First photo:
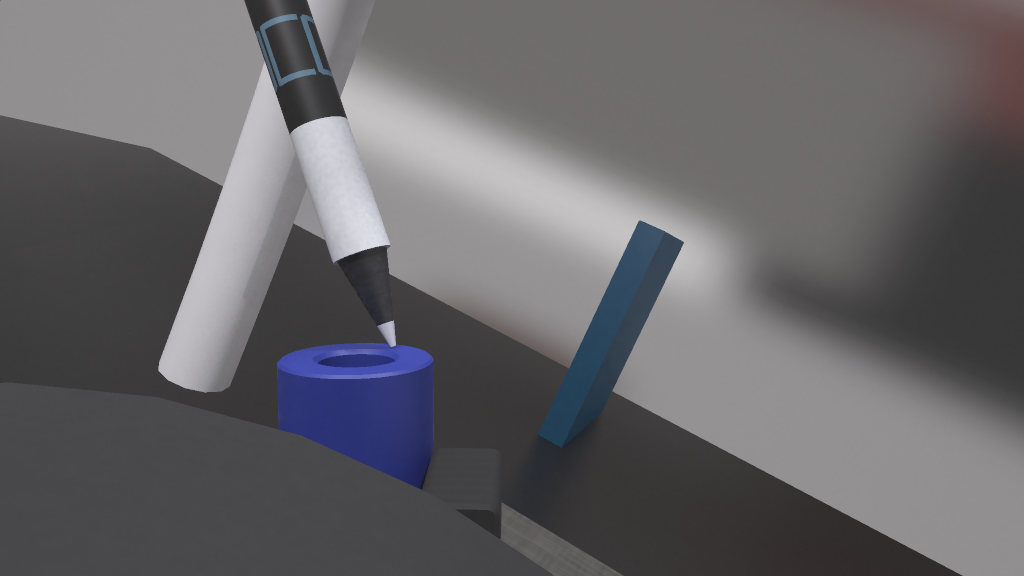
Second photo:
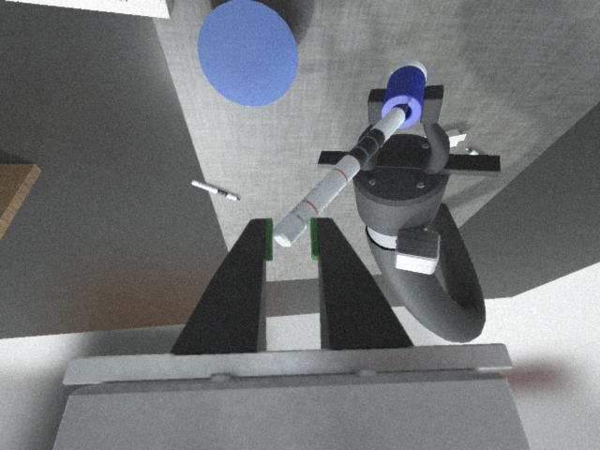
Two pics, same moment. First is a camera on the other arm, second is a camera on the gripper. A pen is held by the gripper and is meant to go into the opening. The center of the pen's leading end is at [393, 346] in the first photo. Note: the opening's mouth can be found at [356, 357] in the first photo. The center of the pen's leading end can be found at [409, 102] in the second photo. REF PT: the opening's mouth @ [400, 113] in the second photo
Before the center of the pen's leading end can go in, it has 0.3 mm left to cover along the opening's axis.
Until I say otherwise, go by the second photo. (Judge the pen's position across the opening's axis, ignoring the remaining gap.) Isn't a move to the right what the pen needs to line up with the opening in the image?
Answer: No
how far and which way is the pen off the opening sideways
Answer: 3.4 mm right
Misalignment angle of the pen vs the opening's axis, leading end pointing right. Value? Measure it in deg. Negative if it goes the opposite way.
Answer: 20
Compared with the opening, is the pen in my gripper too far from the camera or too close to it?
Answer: It's too close to the camera.
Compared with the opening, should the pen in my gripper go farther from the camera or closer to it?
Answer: It should go farther from the camera.
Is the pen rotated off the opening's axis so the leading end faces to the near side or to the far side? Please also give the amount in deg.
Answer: 7° to the far side
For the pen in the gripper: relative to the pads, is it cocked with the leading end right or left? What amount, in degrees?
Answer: 40° right
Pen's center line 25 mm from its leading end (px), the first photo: [338, 185]
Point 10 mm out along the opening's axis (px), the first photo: [356, 285]
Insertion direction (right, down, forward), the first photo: [-0.02, 0.99, 0.12]
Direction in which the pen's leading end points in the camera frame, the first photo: [0.32, 0.95, -0.02]
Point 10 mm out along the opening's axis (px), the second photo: [398, 125]
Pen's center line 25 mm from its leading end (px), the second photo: [386, 127]
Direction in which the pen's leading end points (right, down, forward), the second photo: [0.62, -0.67, 0.41]
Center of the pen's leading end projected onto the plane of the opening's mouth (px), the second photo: [409, 102]
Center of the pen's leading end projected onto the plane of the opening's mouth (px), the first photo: [393, 348]
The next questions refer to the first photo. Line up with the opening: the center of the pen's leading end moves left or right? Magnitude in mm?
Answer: 5.1 mm left
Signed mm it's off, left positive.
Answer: -5.1 mm
